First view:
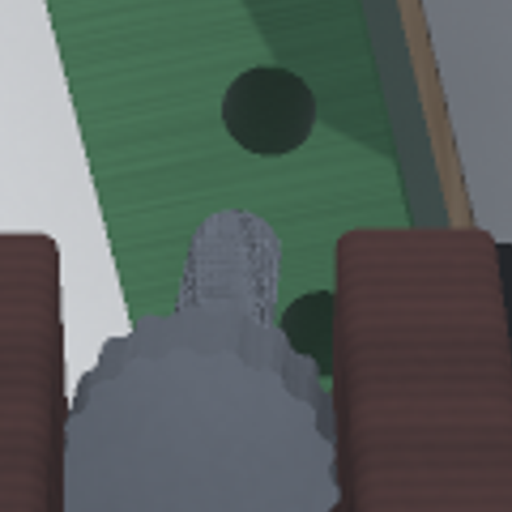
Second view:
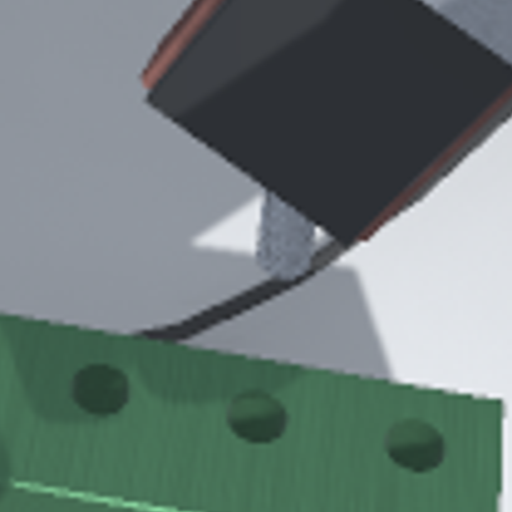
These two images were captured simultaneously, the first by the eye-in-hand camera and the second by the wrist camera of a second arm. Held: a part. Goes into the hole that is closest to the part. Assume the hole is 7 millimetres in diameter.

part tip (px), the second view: (283, 258)
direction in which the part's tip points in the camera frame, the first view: [0.10, -0.19, 0.98]
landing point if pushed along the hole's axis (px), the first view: (268, 109)
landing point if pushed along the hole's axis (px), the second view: (256, 417)
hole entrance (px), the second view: (256, 417)
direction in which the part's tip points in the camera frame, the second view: [-0.02, 0.80, 0.60]
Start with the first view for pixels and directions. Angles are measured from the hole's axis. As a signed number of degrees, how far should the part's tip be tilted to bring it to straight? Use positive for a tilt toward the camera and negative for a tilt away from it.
+2°
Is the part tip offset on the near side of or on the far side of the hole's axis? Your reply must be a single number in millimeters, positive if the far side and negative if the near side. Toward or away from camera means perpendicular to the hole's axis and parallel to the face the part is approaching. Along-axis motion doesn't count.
0
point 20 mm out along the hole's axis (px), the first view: (246, 206)
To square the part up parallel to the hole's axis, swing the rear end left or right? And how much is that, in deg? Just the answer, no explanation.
1° left
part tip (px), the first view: (235, 252)
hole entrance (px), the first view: (268, 111)
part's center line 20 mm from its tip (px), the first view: (214, 375)
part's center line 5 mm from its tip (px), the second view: (287, 226)
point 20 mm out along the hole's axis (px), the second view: (275, 307)
